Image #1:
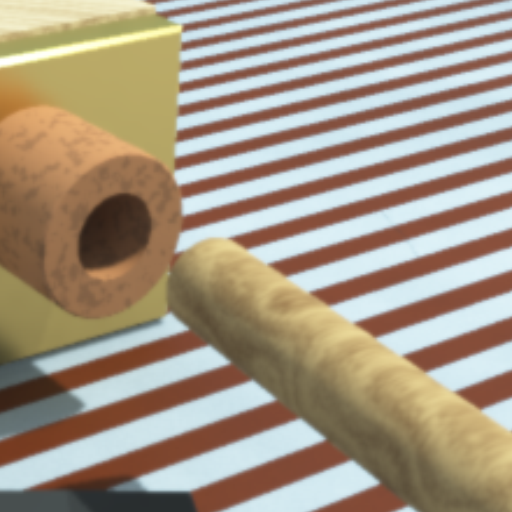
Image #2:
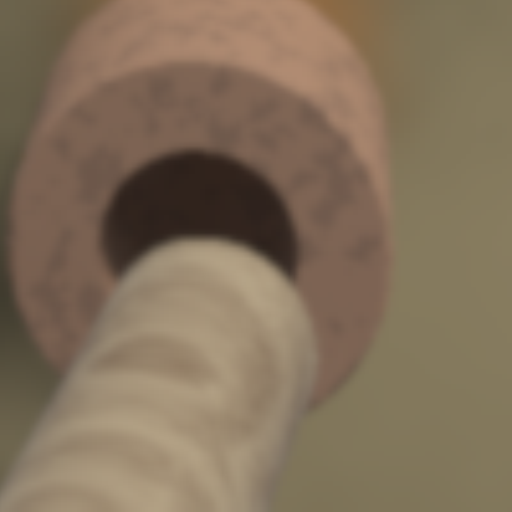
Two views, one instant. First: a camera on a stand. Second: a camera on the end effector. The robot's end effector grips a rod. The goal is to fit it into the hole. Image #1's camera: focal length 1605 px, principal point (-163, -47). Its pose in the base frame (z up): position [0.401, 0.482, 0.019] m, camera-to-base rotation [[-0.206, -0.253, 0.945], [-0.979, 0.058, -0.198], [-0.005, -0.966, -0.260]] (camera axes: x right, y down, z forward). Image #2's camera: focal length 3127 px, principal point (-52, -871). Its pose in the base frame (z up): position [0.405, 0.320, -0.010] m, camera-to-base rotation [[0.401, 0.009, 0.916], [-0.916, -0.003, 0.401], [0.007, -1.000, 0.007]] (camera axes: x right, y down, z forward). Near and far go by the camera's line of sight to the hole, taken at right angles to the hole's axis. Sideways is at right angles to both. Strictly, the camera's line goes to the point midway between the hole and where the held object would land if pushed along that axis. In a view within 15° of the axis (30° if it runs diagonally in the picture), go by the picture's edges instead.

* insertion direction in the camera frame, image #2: [0.12, 0.01, 0.99]
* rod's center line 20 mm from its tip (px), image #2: (151, 472)
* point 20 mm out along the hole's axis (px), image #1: (200, 288)

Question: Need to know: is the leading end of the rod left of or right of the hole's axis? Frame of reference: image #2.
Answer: right
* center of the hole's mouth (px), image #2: (198, 249)
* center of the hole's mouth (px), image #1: (115, 236)
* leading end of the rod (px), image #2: (208, 348)
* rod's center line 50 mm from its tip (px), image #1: (449, 461)
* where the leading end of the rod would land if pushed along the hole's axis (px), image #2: (220, 244)

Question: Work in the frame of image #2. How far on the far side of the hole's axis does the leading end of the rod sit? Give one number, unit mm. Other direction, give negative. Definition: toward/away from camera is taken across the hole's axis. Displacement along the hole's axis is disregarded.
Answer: -0.6

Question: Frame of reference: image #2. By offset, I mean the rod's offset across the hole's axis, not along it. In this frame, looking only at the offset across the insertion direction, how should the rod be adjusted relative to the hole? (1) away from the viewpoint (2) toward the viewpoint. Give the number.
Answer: 1
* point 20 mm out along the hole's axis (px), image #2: (184, 356)

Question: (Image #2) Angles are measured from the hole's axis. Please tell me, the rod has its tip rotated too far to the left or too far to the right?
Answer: Too far to the right.
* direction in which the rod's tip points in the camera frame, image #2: [0.25, 0.01, 0.97]
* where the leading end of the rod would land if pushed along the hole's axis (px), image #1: (123, 231)
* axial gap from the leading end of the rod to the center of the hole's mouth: 19.6 mm
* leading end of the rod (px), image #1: (207, 282)
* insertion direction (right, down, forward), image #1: [-0.47, -0.23, 0.85]

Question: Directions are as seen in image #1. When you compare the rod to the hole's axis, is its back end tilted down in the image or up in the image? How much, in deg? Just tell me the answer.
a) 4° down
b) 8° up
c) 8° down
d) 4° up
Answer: a

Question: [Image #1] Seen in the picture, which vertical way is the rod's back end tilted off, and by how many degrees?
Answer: Down, 4°
